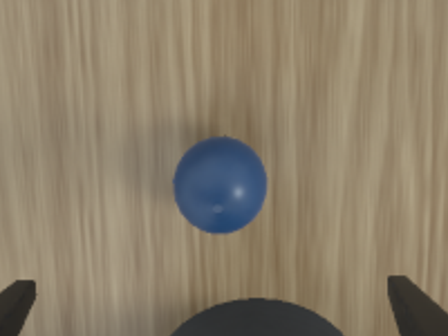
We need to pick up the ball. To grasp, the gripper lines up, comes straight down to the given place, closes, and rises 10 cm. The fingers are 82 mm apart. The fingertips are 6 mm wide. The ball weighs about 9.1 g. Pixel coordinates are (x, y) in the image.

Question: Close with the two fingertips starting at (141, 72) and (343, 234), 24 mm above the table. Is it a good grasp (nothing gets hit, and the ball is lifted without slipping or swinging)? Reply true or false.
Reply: false
